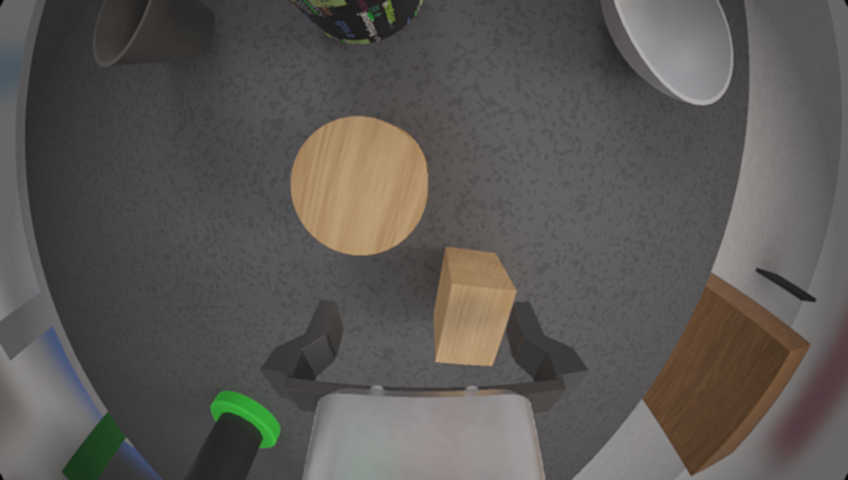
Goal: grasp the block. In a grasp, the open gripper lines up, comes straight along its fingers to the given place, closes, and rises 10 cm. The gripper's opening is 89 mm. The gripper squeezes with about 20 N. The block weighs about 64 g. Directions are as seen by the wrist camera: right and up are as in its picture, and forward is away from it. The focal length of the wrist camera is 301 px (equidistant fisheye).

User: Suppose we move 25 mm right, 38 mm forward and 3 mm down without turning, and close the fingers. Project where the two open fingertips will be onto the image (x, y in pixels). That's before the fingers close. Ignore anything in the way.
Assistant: (393, 306) and (528, 304)

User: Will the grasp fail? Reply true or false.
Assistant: false

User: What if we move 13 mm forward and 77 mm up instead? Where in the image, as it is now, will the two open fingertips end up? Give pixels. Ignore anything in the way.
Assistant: (346, 174) and (503, 174)

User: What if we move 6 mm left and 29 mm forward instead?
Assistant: (343, 304) and (487, 305)

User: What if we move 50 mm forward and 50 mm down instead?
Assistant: (362, 364) and (486, 365)
